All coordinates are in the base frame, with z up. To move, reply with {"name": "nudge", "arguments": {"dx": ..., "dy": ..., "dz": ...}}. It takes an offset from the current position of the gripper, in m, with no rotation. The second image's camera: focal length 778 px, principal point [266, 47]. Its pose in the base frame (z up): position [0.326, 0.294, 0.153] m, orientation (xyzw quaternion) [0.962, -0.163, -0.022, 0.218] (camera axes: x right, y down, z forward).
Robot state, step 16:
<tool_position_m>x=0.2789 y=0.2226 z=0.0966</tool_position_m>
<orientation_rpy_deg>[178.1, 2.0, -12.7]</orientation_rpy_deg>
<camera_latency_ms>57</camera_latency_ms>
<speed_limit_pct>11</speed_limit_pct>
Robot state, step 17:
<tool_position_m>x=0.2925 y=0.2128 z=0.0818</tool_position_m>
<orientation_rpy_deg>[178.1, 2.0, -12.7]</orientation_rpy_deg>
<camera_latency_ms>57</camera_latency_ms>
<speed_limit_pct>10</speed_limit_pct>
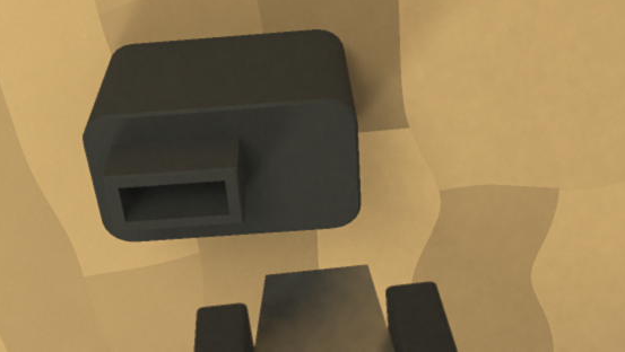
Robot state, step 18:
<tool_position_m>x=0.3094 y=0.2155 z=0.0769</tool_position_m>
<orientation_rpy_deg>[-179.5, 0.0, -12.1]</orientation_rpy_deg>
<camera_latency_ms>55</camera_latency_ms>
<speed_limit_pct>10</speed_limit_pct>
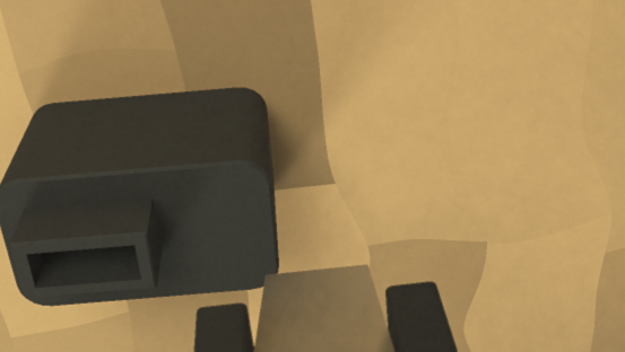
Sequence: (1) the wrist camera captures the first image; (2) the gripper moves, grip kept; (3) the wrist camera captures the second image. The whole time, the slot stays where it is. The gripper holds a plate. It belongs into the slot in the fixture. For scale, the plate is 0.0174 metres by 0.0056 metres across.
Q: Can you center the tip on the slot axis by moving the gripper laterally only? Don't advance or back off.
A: {"name": "nudge", "arguments": {"dx": -0.0410, "dy": 0.0093, "dz": 0.0000}}
